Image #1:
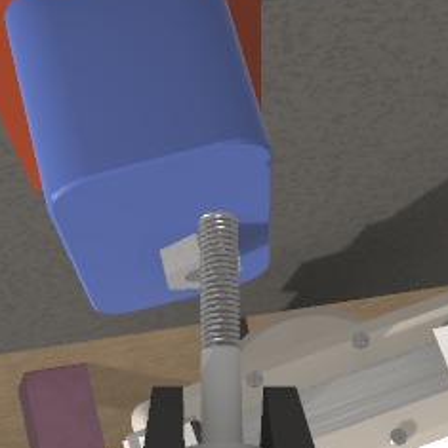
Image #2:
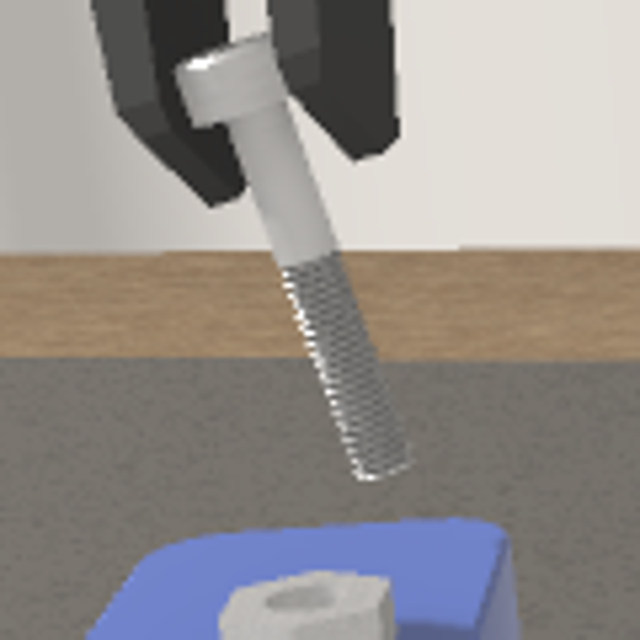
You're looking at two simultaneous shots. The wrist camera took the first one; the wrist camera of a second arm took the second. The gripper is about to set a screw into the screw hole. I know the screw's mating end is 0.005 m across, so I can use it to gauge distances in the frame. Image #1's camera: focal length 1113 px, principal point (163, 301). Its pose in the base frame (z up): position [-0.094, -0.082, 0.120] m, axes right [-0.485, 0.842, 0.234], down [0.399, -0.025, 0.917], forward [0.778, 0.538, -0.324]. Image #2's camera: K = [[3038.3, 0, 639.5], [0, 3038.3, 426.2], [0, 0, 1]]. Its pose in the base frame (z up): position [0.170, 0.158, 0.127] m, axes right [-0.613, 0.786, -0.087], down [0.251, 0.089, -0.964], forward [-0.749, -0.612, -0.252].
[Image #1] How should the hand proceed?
Tilt the screw's tail end 13.5° to the right, pivoting on its tip. Move the screw 3.8 mm to the left and 24.5 mm away from the viewer. Then push it straight in.
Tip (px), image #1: (218, 218)
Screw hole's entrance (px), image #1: (204, 273)
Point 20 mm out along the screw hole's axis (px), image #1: (238, 401)
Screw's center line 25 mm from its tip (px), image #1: (221, 412)
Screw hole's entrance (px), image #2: (305, 598)
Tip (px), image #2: (386, 469)
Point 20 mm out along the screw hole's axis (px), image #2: (272, 318)
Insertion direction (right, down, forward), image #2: [0.09, 0.96, 0.25]
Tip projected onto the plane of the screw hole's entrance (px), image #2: (389, 496)
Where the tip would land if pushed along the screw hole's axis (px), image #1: (214, 203)
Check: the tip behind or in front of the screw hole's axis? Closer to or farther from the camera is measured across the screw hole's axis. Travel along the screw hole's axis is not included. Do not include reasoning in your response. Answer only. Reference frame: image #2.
Behind
